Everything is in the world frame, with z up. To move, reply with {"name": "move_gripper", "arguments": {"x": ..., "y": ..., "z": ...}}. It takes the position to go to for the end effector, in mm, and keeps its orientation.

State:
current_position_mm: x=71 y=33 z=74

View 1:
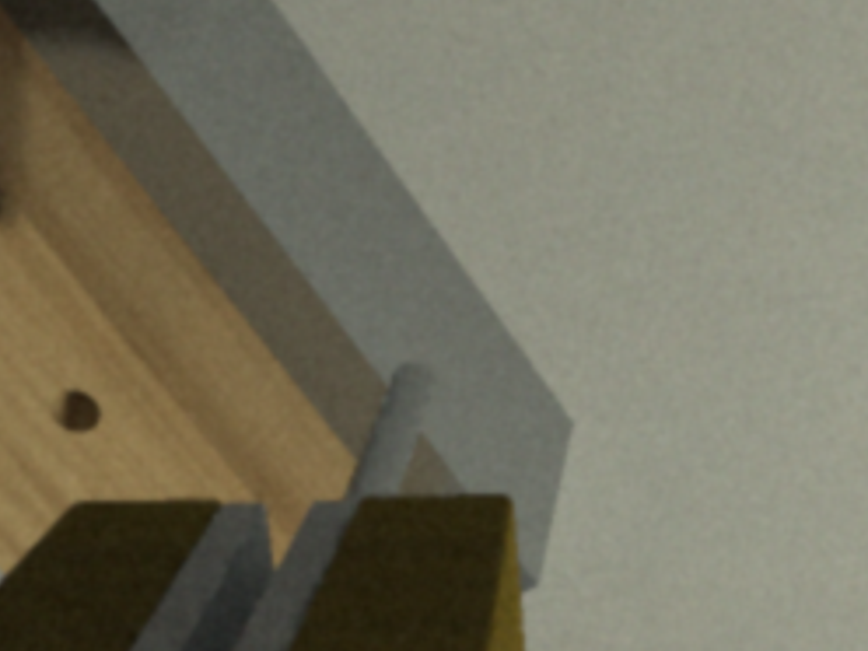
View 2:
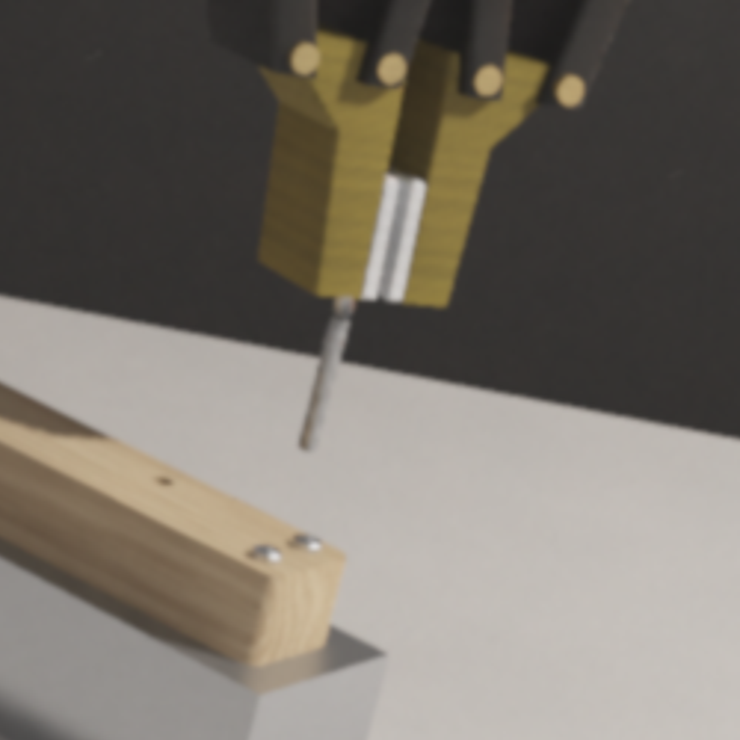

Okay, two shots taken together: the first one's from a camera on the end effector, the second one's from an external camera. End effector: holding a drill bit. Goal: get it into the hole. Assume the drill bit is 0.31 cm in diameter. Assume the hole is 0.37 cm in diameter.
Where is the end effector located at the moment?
x=71 y=33 z=74
